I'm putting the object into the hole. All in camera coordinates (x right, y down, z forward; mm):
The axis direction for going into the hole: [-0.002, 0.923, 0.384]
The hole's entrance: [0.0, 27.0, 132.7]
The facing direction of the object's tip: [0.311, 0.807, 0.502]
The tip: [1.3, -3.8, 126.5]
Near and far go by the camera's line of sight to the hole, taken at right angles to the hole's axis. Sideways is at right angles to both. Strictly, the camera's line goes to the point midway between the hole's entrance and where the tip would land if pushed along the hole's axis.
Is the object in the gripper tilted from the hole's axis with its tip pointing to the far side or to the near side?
Far side
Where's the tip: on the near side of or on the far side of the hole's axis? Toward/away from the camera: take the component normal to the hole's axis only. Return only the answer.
Far side
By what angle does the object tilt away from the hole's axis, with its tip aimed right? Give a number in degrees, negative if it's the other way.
18
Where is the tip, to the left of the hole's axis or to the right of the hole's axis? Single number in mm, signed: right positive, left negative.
1.1
